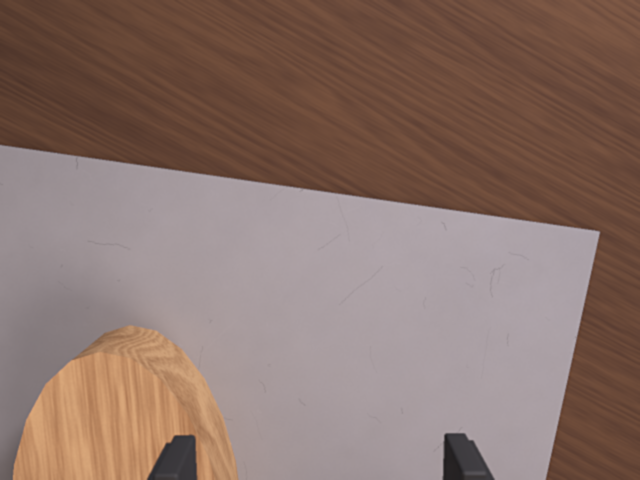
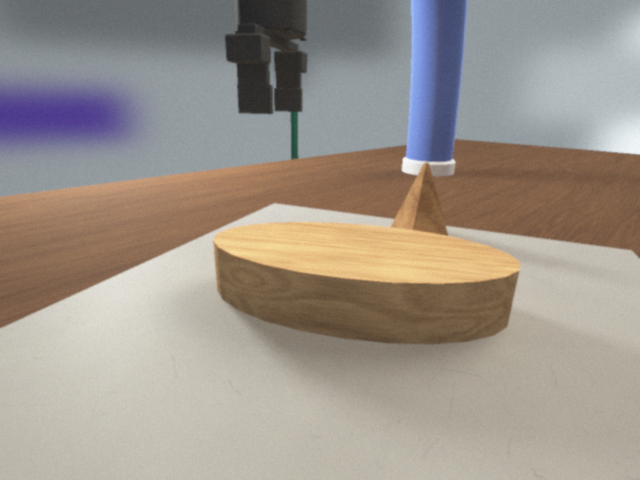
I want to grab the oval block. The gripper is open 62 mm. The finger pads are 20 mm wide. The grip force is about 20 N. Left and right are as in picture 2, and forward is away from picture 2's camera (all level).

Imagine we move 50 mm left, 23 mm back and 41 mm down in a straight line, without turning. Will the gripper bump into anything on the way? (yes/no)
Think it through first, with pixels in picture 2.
Path of the gripper's tip: (273, 112) to (203, 170)
Height above the table: 104 mm to 63 mm
Nothing is in the way.
Answer: no
